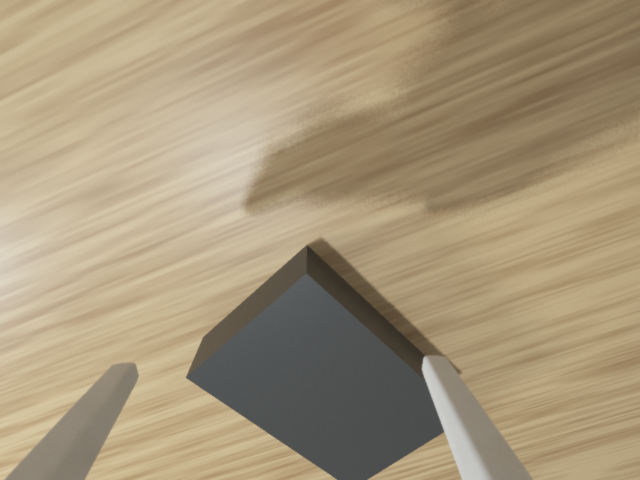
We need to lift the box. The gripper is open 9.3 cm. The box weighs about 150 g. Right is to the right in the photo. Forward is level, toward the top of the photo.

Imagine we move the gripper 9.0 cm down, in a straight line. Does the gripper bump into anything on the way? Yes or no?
No

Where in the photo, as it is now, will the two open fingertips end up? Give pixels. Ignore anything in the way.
[209, 252] and [375, 249]

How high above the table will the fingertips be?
2.3 cm

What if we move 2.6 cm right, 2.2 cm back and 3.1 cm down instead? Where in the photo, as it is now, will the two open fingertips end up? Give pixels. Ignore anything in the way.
[240, 355] and [453, 350]

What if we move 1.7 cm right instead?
[189, 369] and [472, 362]
